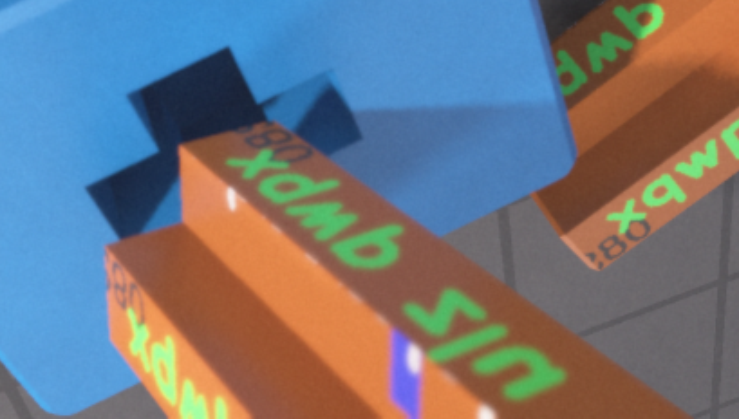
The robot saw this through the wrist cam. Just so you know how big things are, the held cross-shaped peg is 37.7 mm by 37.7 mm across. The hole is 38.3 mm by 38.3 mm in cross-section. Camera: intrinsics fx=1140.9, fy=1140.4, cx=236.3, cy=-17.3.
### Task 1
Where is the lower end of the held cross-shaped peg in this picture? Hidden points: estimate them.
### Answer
(227,250)
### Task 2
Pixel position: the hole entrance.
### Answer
(227,162)
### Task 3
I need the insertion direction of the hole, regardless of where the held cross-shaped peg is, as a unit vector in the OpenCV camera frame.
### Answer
[-0.26, -0.52, 0.81]
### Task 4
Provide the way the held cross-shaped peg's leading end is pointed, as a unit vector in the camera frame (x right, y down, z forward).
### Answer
[-0.49, -0.26, 0.83]
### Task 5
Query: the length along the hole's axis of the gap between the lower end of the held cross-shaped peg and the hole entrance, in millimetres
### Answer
8 mm
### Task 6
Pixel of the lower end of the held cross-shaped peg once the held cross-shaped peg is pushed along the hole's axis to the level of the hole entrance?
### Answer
(214,213)
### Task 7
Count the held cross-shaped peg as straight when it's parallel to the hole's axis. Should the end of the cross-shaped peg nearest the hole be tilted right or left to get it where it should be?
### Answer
right
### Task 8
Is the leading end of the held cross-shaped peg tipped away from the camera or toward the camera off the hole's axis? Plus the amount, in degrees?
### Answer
away, 10°
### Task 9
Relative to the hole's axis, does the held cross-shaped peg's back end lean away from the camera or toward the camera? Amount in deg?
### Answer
toward, 10°
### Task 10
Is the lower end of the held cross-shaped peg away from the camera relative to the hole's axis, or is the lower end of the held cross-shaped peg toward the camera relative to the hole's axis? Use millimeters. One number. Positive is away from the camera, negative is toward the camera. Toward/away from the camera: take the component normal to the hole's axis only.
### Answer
+9
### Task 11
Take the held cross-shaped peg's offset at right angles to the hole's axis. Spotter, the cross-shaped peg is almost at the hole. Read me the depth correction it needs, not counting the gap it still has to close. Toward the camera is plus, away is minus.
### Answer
+9 mm
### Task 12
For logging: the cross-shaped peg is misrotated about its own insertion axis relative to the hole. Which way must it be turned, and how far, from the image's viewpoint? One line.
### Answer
counterclockwise 25 degrees
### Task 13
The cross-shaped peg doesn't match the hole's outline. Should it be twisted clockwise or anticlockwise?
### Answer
anticlockwise
